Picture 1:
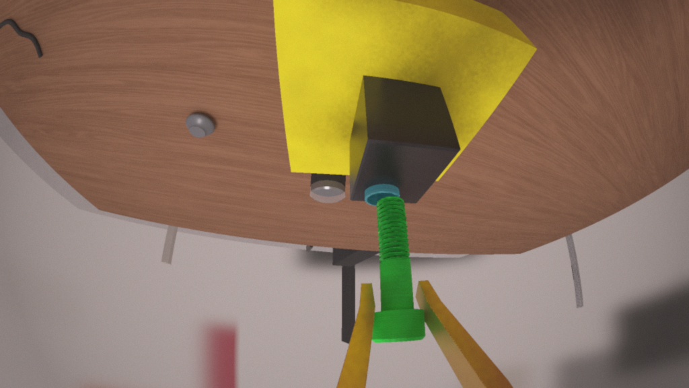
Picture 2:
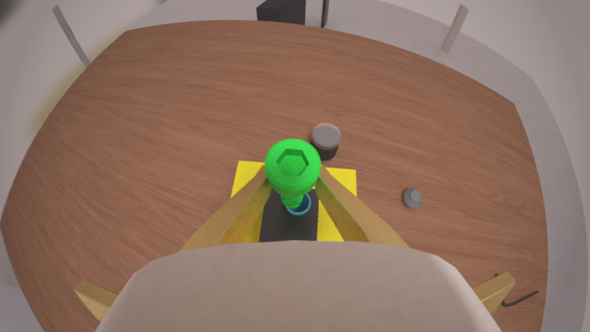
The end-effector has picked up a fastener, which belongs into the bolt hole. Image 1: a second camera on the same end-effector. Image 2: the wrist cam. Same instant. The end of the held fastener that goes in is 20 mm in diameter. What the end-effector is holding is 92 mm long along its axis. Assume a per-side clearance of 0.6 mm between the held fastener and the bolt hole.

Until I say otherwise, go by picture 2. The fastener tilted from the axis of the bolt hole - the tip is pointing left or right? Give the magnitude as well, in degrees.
Left, 1 deg

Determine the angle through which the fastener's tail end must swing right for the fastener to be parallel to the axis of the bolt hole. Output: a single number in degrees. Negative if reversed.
-1

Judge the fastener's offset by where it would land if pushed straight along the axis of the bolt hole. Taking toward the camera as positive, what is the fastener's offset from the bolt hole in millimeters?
-2.7 mm

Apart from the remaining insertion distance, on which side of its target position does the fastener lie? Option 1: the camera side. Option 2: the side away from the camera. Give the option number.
2

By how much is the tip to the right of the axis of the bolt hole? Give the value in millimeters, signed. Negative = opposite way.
-6.1

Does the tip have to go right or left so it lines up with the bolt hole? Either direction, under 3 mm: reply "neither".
Right

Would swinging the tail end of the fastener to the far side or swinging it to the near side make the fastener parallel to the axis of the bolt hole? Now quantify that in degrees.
Far side, 7 deg

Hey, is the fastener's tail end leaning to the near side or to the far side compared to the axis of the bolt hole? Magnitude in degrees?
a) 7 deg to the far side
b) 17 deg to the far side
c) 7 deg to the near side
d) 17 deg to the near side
c
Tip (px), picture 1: (390, 203)
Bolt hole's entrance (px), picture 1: (382, 199)
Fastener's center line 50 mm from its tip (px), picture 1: (395, 273)
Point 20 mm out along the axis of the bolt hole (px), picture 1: (384, 227)
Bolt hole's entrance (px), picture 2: (298, 201)
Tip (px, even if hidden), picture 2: (291, 198)
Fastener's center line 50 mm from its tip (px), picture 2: (292, 183)
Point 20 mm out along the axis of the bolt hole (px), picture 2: (298, 194)
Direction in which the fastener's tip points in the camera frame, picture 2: [-0.02, 0.36, 0.93]
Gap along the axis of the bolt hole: 1.2 mm
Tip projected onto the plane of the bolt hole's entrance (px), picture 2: (291, 198)
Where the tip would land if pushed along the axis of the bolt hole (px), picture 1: (390, 201)

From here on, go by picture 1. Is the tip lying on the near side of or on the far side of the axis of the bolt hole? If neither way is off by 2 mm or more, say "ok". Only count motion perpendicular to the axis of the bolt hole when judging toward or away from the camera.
Far side

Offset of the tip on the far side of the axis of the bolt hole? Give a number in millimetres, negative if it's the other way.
4.0
